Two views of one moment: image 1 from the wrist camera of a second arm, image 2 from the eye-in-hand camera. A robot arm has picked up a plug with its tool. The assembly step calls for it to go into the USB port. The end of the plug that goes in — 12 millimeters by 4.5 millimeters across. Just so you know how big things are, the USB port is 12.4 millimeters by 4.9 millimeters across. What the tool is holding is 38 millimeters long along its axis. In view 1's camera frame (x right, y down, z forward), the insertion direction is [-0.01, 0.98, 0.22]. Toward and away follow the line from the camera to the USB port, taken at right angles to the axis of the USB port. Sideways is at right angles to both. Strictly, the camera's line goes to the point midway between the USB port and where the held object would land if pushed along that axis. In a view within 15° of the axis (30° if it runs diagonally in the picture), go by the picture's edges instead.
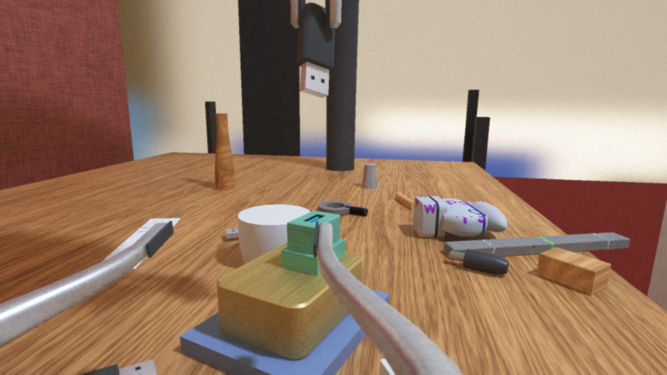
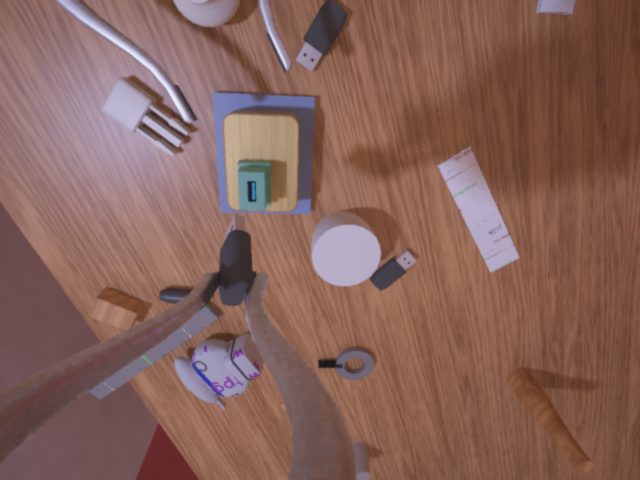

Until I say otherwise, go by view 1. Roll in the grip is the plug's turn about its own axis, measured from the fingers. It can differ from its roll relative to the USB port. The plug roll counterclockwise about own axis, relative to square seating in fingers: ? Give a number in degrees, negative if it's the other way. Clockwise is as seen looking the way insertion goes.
-28.9
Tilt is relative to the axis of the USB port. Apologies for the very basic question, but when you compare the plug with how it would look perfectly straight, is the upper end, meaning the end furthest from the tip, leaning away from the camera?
Yes
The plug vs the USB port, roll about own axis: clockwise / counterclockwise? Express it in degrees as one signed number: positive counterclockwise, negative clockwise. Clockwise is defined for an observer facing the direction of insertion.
-24.0
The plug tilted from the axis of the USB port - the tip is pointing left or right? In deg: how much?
2.5° left
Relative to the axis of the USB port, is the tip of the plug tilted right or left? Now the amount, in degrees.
2.5° left
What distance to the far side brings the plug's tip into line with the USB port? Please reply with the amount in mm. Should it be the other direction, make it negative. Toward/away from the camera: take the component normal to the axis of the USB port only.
2.0
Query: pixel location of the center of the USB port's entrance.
(314, 218)
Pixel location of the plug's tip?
(314, 93)
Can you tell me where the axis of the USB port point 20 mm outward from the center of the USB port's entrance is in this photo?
(314, 176)
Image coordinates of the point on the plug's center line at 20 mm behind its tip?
(316, 49)
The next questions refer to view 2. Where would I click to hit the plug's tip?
(234, 225)
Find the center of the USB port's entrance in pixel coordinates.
(251, 191)
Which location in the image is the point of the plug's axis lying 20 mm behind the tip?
(235, 258)
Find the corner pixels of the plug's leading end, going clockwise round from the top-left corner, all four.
(234, 213), (245, 216), (235, 236), (225, 233)
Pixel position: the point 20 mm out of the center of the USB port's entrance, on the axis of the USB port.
(247, 202)
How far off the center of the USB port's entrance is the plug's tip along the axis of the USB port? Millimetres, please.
56.4 mm
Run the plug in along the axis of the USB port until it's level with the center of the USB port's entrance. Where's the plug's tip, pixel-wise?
(250, 188)
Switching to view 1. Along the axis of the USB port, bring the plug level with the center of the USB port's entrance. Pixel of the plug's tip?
(314, 219)
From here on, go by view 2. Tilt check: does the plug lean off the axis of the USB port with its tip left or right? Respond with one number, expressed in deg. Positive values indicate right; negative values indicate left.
-14.0
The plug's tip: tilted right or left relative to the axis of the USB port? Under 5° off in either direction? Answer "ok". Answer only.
left
